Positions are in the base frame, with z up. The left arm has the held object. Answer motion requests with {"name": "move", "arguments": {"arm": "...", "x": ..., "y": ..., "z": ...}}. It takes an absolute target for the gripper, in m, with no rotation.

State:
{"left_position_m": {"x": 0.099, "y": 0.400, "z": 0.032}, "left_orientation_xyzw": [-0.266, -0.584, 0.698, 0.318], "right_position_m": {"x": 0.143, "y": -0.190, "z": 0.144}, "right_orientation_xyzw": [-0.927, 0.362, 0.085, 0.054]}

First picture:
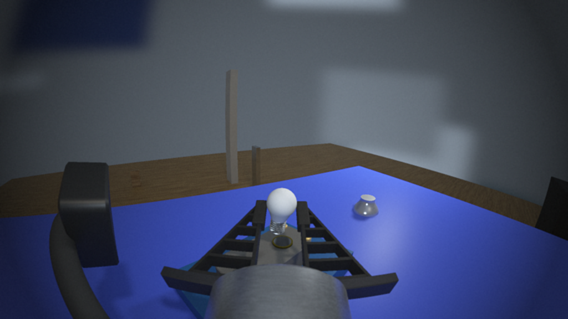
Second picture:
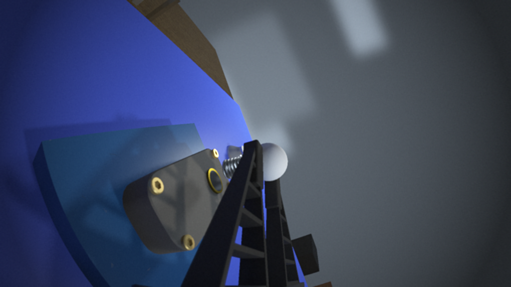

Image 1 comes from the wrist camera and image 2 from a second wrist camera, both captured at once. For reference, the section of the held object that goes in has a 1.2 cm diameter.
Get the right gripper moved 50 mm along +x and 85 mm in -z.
{"name": "move", "arguments": {"arm": "right", "x": 0.193, "y": -0.190, "z": 0.059}}
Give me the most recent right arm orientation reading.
[-0.927, 0.362, 0.085, 0.054]
